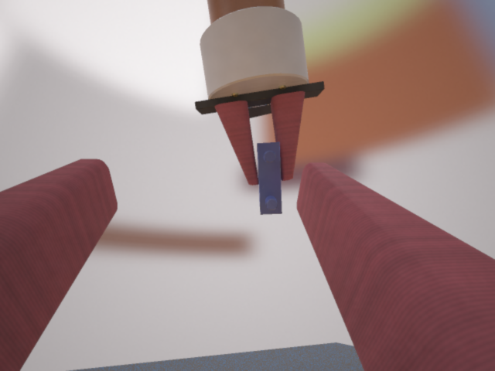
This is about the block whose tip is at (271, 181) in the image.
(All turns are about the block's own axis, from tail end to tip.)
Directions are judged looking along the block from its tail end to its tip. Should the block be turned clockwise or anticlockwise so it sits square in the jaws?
Clockwise
